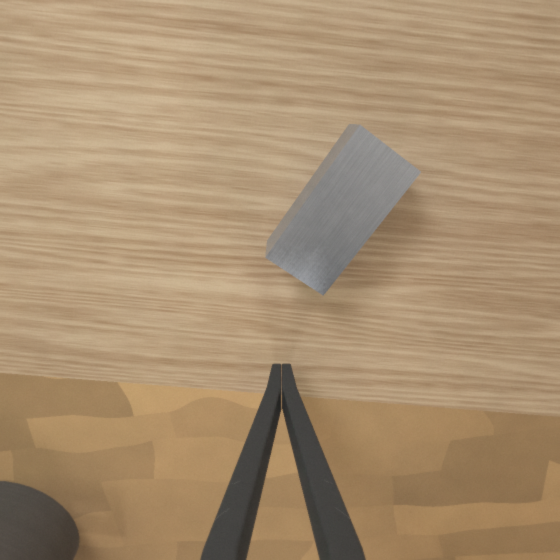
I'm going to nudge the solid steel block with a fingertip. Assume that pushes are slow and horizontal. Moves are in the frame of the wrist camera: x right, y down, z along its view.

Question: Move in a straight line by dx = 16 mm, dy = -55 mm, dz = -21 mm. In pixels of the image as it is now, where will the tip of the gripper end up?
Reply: (320, 250)

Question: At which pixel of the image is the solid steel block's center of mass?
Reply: (336, 209)

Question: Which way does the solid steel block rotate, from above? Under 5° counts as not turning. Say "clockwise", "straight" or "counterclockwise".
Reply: straight
